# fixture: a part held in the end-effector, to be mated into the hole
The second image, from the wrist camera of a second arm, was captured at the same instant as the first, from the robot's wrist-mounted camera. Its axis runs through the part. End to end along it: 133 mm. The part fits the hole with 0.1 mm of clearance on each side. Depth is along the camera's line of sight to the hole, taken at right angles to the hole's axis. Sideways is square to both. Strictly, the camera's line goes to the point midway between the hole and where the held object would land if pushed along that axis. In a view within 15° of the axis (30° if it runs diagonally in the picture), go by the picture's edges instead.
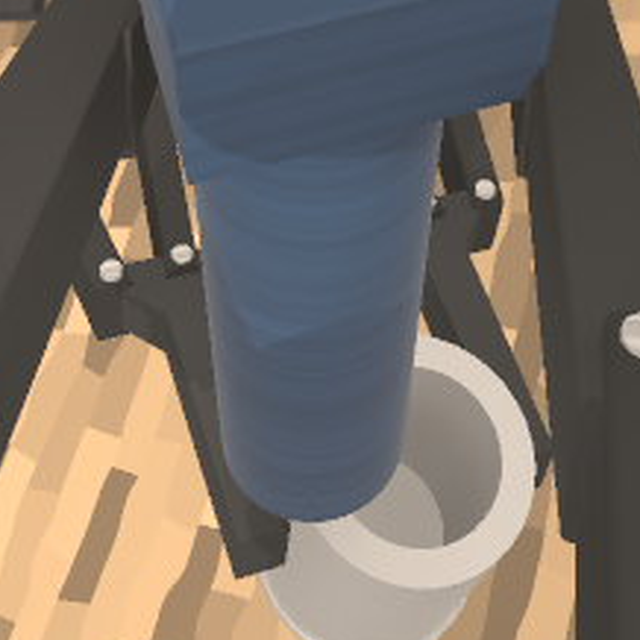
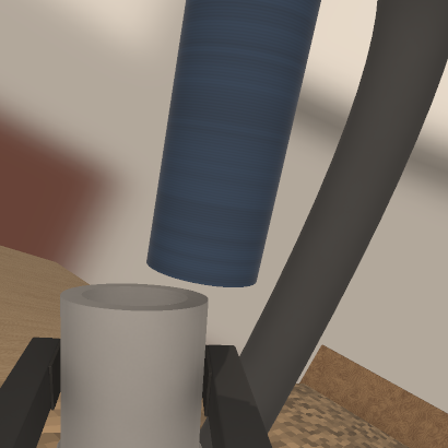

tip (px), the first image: (313, 427)
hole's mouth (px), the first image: (416, 453)
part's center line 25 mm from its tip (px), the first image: (313, 360)
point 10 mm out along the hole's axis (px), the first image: (427, 434)
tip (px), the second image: (201, 270)
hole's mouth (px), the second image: (135, 295)
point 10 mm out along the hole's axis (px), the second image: (136, 262)
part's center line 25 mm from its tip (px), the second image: (218, 180)
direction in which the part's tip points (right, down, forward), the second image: [-0.15, 0.93, 0.33]
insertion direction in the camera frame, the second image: [-0.04, 0.98, 0.22]
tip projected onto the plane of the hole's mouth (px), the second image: (199, 301)
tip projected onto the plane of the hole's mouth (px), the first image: (305, 445)
